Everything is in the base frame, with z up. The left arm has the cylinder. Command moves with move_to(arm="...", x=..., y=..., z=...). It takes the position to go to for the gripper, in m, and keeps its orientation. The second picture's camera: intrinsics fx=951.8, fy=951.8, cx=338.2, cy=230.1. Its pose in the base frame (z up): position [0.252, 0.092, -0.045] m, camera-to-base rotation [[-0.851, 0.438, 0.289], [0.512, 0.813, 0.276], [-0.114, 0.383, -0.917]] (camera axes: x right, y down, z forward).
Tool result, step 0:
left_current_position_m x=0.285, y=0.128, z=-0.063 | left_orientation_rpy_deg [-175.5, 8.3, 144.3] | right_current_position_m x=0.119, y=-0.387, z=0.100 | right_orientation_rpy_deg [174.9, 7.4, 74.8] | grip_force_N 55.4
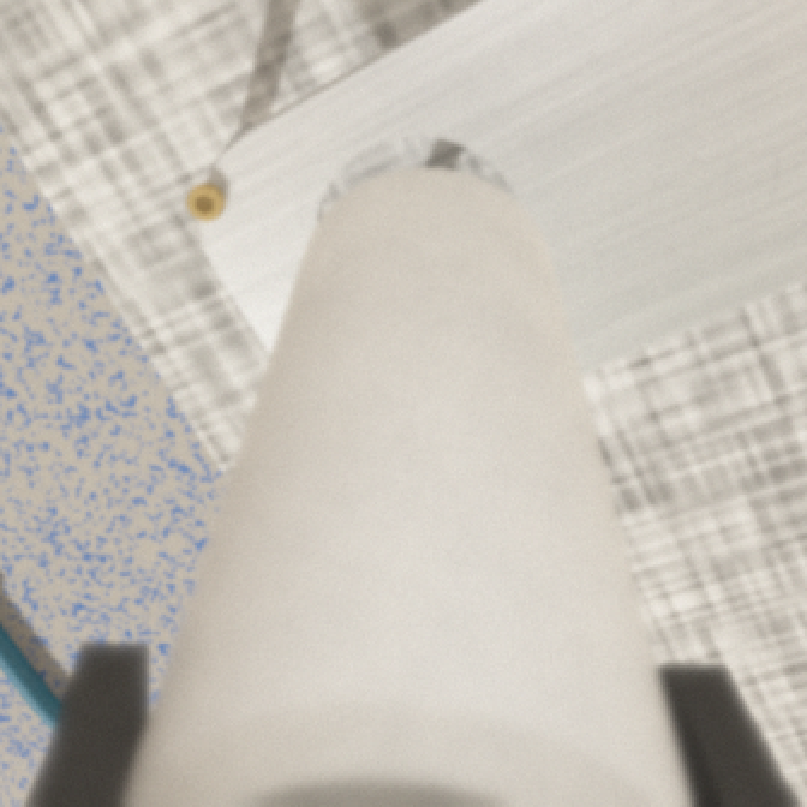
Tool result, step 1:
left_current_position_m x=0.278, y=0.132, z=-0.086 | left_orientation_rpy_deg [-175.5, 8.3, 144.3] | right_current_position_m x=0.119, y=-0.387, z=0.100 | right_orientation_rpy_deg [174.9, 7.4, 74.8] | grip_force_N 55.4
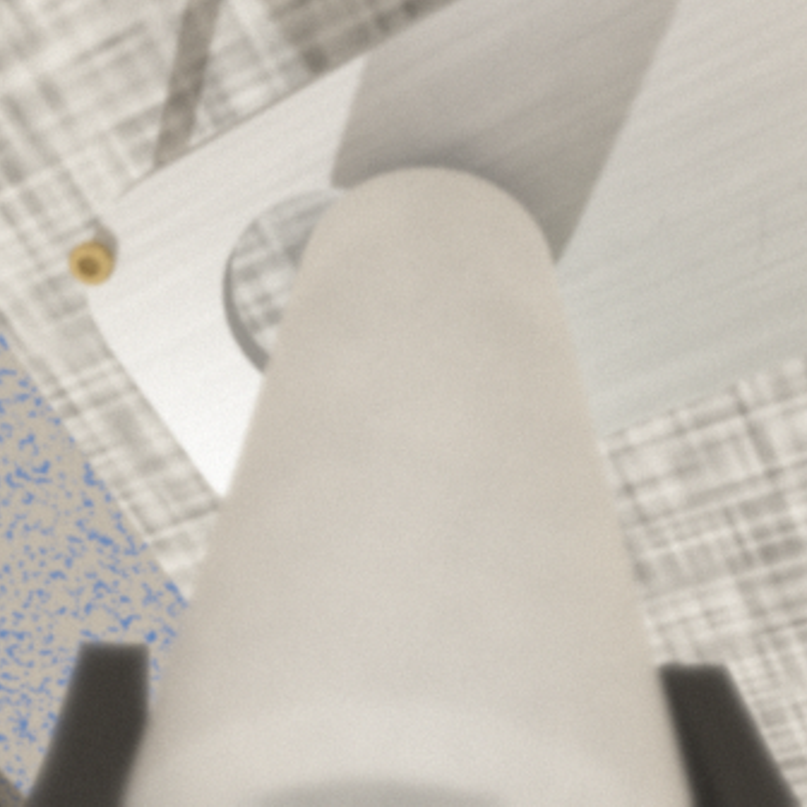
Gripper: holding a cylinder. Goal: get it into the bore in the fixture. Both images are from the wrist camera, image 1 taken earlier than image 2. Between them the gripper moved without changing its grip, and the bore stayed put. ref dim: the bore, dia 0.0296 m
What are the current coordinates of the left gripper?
x=0.278, y=0.132, z=-0.086

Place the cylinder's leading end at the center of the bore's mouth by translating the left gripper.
move_to(arm="left", x=0.289, y=0.131, z=-0.089)

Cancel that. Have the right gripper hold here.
move_to(arm="right", x=0.119, y=-0.387, z=0.100)
